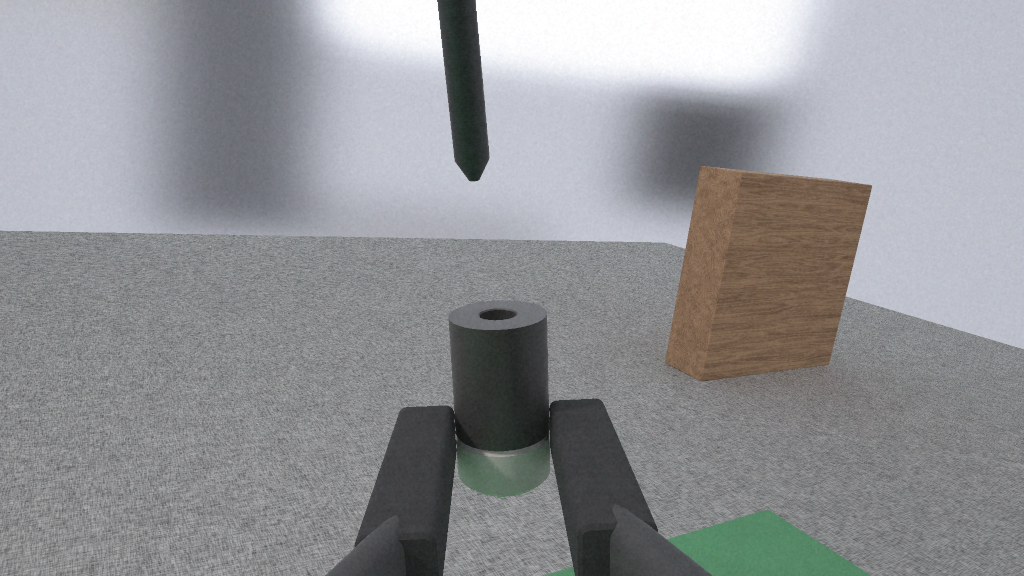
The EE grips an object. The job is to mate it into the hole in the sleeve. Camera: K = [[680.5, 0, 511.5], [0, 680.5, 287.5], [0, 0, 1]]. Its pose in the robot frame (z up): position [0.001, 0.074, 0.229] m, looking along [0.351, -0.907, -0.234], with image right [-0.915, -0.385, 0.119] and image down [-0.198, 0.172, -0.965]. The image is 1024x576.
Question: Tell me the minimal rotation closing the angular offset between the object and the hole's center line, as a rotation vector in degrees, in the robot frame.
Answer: [8, 1, -1]
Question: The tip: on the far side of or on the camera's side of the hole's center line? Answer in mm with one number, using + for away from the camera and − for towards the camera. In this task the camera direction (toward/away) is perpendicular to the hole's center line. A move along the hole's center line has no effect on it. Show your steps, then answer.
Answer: Tip at [474, 180], hole at [497, 314]
Gap along the axis ≈ 20.8 mm
Pushed straight in, it lands at [480, 314]
Its miss has a component of 0.2 px away from the camera
Scale that way ≈ 1.91 px/mm
Offset = 0.2 / 1.91 = 0.1 mm
Answer: 0.1
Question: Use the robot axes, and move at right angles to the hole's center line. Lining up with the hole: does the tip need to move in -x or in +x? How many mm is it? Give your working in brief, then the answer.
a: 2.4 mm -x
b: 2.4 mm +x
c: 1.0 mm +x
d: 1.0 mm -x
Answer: Move right ≈ 2.6 mm, along [-0.89, -0.42, 0.15]
Move away from the camera ≈ -0.1 mm, along [0.43, -0.90, 0.02]
x: 2.6 × -0.89 + -0.1 × 0.43 = -2.4 mm
Answer: a
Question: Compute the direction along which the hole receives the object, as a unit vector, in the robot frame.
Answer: [-0.13, -0.08, -0.99]
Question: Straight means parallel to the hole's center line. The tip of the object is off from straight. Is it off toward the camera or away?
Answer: away
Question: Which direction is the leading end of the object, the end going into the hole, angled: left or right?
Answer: right
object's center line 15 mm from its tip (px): [463, 74]
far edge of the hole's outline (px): [497, 308]
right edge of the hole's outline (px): [516, 313]
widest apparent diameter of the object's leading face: 11 px
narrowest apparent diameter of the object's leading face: 2 px
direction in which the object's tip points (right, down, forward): [0.08, 0.92, 0.39]
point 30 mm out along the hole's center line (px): [489, 115]
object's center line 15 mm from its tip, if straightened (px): [469, 73]
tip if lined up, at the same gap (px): [492, 179]
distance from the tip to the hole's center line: 2.6 mm
